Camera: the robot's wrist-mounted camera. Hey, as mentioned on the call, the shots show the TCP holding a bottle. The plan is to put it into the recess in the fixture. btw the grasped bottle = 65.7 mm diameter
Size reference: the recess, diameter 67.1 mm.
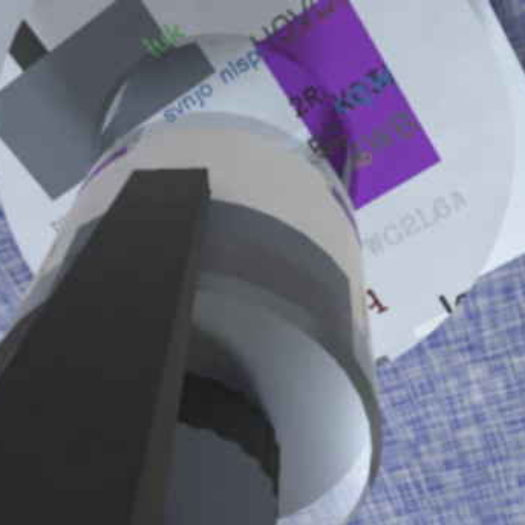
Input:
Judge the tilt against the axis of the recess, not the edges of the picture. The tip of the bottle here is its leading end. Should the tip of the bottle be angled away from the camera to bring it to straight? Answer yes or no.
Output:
yes
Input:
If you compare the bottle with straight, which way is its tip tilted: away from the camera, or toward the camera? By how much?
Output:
Toward the camera, 2 degrees
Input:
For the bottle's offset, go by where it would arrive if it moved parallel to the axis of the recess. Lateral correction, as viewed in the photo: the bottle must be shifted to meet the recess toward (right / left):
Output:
Left
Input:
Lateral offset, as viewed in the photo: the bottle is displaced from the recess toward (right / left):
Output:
Right
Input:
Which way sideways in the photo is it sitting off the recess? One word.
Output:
right
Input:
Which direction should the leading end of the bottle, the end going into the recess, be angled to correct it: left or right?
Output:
right
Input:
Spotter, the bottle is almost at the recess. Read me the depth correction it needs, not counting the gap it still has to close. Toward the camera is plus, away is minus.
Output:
+2.9 mm
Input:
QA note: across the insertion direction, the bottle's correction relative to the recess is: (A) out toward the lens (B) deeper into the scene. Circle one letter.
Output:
A
